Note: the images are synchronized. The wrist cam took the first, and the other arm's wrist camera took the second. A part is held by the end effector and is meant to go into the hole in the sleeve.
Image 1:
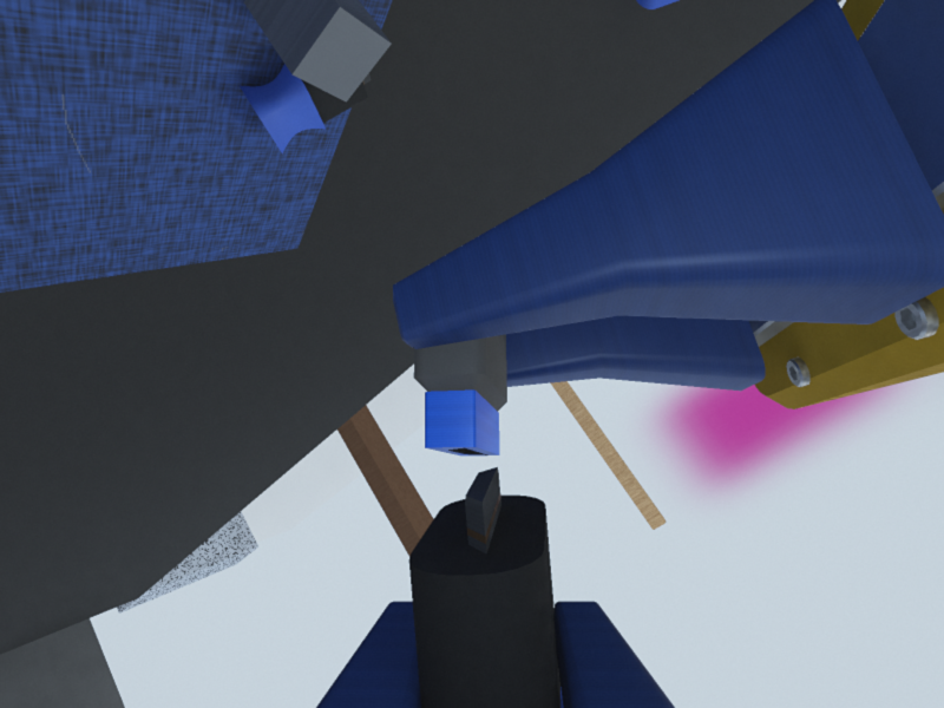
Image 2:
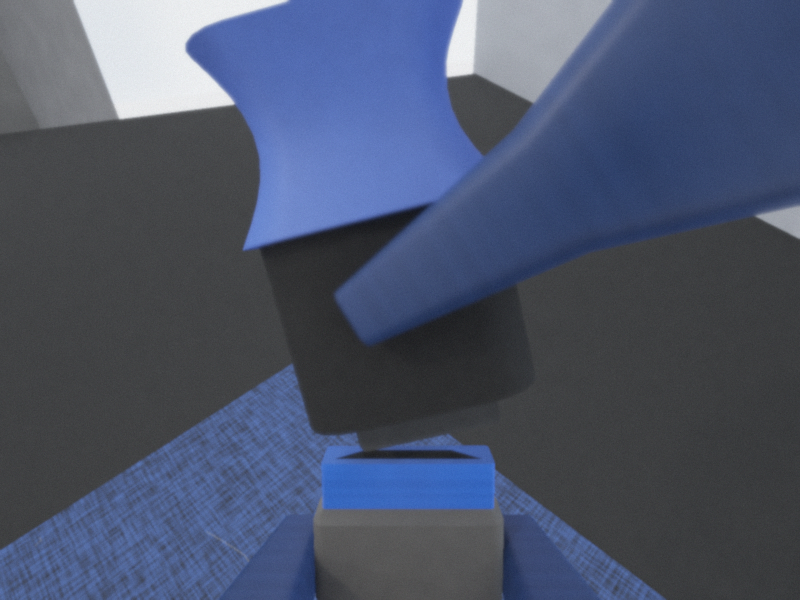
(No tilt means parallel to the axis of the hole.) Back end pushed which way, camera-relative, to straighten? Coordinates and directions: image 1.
Toward the camera.
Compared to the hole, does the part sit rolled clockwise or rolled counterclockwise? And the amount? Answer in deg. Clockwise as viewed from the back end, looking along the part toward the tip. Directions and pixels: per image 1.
1.1° clockwise
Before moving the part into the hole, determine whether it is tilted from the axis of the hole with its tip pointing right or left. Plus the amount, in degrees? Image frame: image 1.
4.2° left
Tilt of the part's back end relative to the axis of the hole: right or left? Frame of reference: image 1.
Right
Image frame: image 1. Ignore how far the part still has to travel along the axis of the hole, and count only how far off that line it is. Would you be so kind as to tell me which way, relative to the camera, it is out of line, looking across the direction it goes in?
Toward the camera
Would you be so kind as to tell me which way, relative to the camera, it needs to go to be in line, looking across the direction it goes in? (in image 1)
Away from the camera
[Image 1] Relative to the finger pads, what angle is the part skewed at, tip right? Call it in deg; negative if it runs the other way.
-3.9
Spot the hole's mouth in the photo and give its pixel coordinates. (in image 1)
(467,452)
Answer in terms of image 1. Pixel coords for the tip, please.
(481,482)
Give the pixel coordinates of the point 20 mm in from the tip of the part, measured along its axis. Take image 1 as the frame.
(493,621)
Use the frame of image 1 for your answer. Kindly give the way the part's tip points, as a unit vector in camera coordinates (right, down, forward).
[-0.08, -1.00, 0.00]
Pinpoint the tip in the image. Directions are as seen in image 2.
(430,434)
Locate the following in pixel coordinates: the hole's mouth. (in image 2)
(407,454)
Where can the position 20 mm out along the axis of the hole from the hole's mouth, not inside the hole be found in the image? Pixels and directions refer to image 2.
(406,332)
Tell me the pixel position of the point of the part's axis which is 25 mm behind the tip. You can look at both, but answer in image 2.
(392,278)
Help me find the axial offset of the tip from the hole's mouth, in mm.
4.5
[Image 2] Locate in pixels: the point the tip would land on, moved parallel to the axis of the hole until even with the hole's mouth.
(431,461)
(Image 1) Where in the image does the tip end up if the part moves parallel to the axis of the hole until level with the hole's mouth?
(481,450)
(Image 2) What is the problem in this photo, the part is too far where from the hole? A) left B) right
B
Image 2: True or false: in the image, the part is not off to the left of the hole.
True
